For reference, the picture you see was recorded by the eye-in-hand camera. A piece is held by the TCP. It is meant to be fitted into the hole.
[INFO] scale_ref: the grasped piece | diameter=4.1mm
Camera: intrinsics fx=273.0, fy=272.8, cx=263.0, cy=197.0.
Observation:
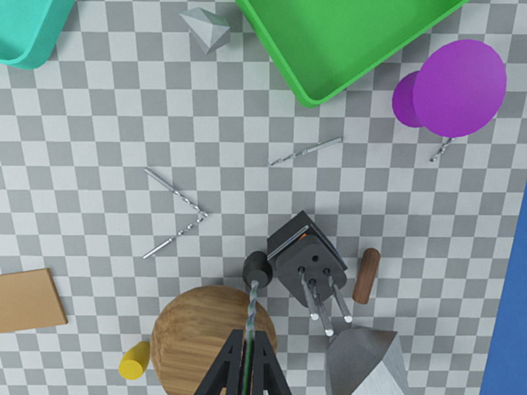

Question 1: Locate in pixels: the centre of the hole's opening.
(315, 258)

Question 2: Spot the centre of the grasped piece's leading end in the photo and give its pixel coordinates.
(255, 282)

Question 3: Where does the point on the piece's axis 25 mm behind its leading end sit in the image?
(252, 314)

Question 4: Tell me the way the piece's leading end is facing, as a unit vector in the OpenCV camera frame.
[0.03, -0.26, 0.96]

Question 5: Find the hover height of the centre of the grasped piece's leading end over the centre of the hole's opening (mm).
40.3

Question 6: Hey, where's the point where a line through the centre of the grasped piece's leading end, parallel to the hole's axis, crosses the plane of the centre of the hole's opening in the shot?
(257, 250)

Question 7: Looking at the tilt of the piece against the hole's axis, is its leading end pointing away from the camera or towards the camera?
Towards

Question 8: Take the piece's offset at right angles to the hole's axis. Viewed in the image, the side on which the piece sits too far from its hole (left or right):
Left

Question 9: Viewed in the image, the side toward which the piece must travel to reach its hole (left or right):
Right

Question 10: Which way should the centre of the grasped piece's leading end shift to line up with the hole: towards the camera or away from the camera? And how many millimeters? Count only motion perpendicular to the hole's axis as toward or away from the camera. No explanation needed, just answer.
13.4 mm away
